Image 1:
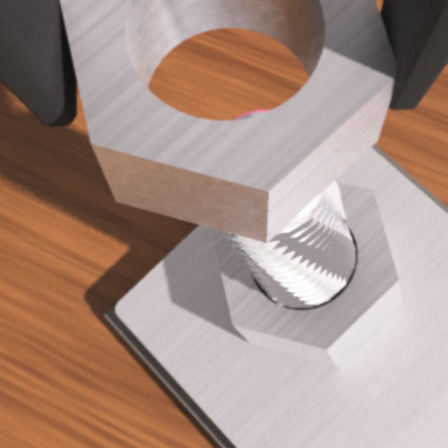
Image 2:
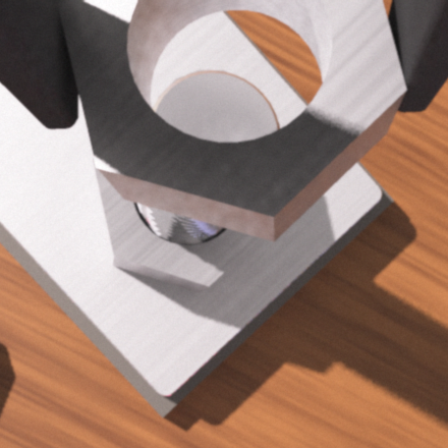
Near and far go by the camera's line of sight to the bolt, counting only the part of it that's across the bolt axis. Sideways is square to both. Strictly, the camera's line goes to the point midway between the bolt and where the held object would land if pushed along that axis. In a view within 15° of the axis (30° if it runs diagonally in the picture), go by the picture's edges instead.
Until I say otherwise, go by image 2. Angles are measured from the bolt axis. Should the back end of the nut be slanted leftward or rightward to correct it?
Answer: It should be slanted rightward.
